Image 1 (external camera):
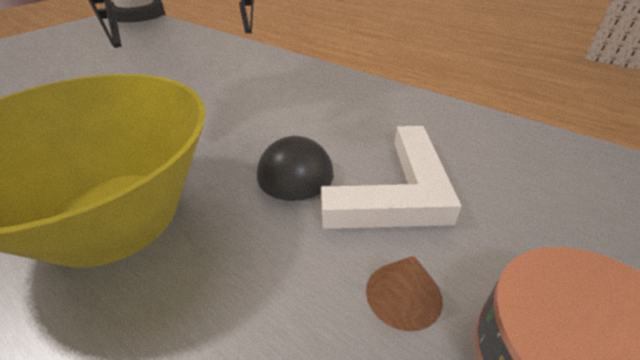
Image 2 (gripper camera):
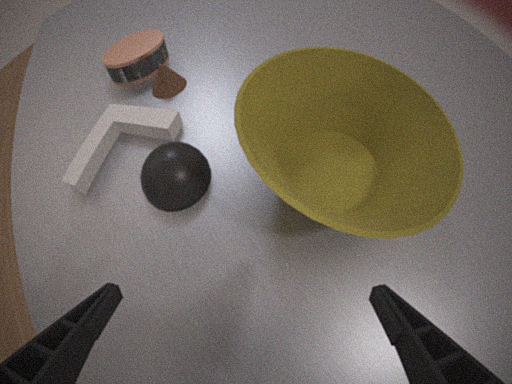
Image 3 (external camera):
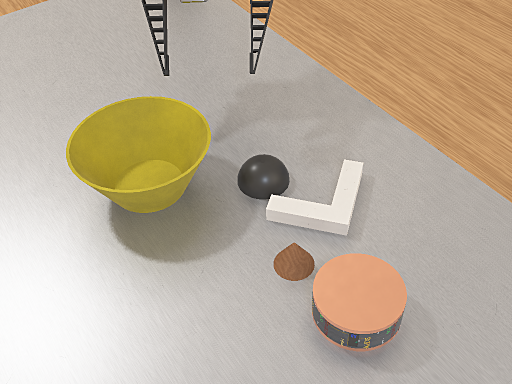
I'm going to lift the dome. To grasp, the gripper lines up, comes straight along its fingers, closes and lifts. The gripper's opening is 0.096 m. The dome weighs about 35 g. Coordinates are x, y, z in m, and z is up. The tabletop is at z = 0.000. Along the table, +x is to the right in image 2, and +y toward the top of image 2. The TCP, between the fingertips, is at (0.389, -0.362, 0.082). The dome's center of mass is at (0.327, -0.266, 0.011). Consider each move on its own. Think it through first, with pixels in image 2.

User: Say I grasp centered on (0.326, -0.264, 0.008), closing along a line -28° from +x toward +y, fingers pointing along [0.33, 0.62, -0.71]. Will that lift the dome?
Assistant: Open fingertips: (134, 151) and (222, 195)
Their height above the table: 0.008 m
Way in: clear.
The fingers overlap it by 0.026 m from their tips.
Width at the pads: 0.058 m
Once gripped, the pads press on it about 15° from head-on.
Weight: about 35 g
Center of mass: (172, 171)
The pads can hold that.
Answer: Yes

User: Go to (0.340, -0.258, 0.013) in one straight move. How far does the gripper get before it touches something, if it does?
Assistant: Path of the gripper's tip: (241, 300) to (188, 160)
Height above the table: 0.082 m to 0.013 m
After 0.043 m, a finger hits the bowl at (324, 221).
Answer: About 0.043 m
